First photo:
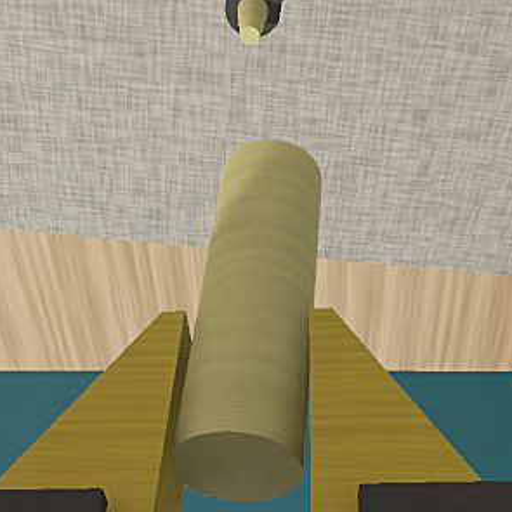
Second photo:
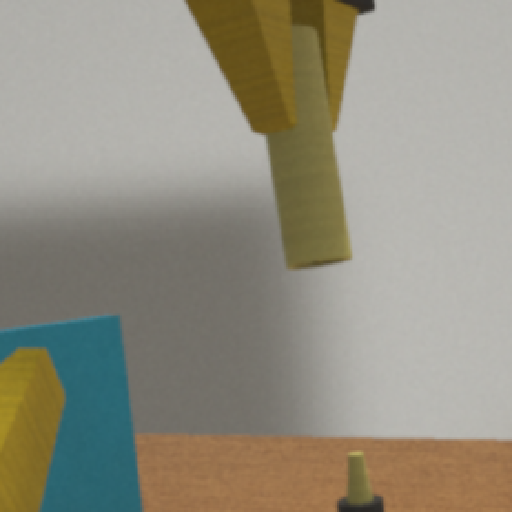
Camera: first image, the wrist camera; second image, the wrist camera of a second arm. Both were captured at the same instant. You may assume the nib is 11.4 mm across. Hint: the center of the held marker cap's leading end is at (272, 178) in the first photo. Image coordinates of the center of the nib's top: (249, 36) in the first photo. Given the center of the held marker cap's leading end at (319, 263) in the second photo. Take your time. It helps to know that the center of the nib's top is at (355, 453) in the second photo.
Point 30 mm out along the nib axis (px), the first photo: (239, 124)
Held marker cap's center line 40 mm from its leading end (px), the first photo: (244, 408)
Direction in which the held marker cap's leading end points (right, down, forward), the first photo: [0.06, -0.76, 0.65]
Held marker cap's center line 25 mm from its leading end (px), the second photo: (300, 145)
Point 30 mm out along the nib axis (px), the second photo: (343, 317)
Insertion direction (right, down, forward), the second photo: [0.09, 0.99, 0.12]
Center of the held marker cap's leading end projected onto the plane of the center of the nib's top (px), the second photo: (337, 459)
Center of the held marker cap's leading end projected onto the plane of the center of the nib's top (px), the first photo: (279, 45)

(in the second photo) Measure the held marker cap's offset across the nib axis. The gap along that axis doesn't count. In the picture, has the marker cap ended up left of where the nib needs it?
Yes

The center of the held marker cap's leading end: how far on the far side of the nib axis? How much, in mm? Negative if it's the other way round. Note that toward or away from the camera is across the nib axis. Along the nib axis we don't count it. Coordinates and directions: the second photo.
-3.7

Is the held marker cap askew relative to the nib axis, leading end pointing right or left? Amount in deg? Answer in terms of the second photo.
Right, 4 degrees

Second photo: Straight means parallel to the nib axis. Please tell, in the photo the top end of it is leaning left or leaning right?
left

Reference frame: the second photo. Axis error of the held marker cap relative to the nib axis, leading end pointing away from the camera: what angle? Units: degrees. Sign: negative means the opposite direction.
-6

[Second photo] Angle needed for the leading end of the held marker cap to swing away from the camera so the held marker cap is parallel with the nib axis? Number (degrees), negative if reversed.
6

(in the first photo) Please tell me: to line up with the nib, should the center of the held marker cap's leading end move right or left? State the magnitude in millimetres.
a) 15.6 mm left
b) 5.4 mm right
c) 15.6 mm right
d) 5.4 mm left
d

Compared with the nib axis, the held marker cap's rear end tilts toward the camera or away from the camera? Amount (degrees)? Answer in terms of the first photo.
Away, 6 degrees

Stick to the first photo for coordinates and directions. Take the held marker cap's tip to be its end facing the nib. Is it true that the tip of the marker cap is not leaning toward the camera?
No
